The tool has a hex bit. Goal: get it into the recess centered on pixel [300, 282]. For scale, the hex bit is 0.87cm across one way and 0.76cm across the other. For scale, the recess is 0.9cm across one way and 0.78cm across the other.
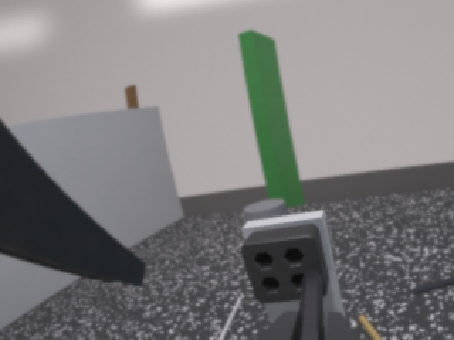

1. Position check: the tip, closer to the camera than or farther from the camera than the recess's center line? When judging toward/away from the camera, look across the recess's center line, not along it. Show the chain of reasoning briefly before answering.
Tip at [312, 277], recess at [300, 282]
Gap along the axis ≈ 2.8 mm
Pushed straight in, it lands at [313, 274]
Its miss has a component of 10.7 px closer to the camera
Scale that way ≈ 1.88 px/mm
Offset = 10.7 / 1.88 = 5.7 mm
Answer: closer

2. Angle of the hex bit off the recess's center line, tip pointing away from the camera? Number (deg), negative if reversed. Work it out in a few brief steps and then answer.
If it were straight, the hex bit would be seen about 30° from end-on
It's seen about 21° from end-on
Its tail end leans 30 - 21 = 9° closer to the camera, so its tip points farther from the camera
Answer: +9

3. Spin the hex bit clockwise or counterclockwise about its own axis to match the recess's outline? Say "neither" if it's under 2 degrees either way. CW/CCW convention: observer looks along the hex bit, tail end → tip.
counterclockwise

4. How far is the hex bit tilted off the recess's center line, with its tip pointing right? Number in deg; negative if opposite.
-4

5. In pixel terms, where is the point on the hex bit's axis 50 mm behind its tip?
[310, 337]

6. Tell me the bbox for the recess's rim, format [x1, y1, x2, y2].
[291, 274, 309, 289]

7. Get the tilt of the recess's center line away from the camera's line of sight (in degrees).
31 degrees
